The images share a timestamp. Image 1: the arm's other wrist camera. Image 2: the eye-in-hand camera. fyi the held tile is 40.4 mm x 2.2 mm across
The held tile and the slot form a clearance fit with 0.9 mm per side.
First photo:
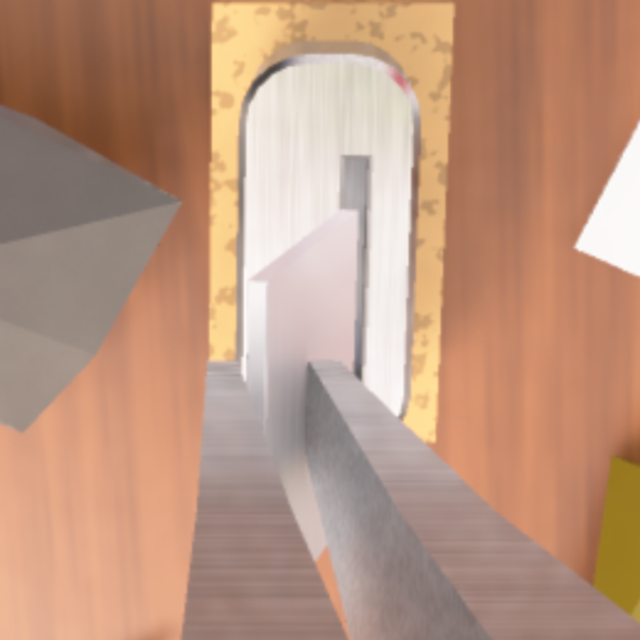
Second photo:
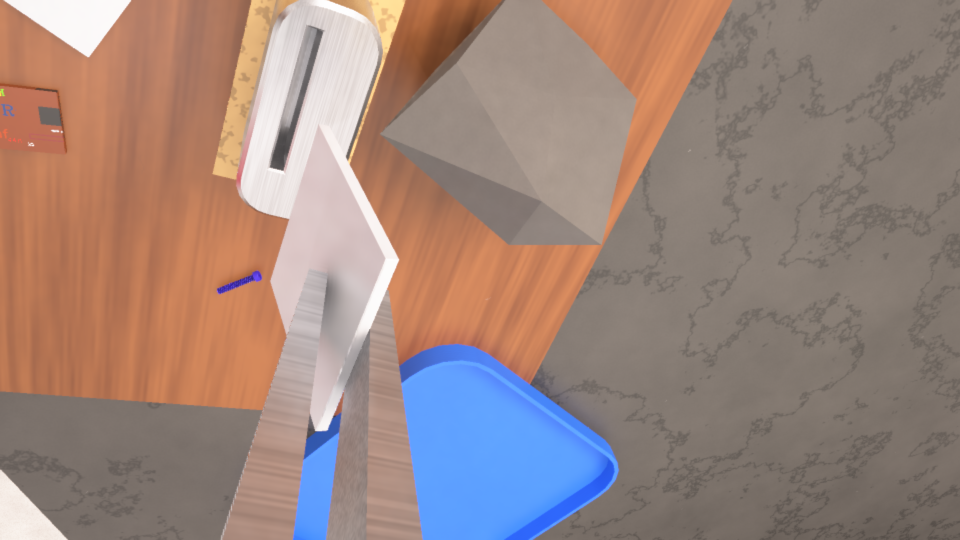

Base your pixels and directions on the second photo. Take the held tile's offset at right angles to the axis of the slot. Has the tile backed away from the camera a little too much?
Yes
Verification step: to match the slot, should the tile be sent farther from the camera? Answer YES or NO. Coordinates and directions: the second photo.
NO
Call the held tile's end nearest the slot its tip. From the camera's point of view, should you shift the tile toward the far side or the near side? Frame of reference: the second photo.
The near side
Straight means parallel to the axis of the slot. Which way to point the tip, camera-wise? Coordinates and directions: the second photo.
Away from the camera.
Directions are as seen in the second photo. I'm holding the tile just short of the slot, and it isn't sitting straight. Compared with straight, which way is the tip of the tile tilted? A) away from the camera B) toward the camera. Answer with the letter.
B
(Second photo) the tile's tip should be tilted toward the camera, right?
no
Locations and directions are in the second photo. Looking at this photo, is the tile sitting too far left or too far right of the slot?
It's sitting too far right.
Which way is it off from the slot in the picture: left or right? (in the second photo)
Right
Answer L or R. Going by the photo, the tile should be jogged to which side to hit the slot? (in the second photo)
L
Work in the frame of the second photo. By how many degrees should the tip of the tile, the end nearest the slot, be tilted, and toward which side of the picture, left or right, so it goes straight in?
13° to the right
